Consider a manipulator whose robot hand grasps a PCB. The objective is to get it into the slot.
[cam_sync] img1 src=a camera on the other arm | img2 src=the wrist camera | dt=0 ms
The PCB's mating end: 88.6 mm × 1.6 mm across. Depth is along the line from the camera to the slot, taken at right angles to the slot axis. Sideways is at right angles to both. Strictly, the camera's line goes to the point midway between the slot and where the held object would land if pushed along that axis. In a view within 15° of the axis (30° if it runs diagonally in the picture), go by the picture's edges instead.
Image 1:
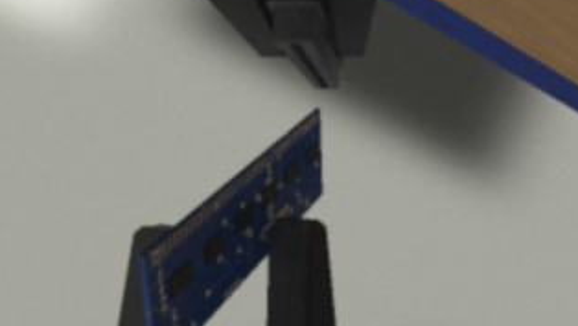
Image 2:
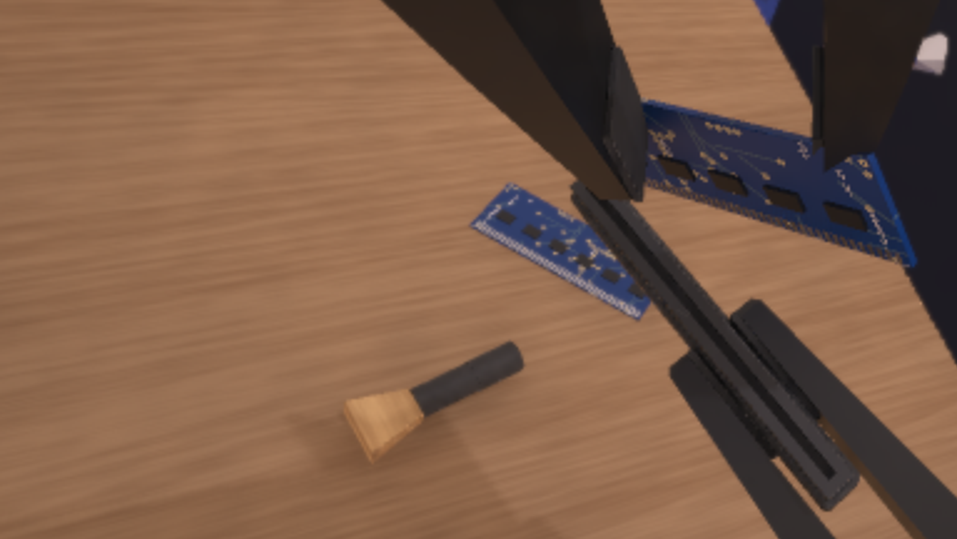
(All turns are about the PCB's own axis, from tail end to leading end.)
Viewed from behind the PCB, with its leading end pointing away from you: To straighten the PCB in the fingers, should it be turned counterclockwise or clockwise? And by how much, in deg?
31° counterclockwise
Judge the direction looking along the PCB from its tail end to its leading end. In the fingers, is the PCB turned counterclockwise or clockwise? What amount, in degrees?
31° clockwise
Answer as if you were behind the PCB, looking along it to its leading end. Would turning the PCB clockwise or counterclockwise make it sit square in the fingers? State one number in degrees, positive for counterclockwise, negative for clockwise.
31
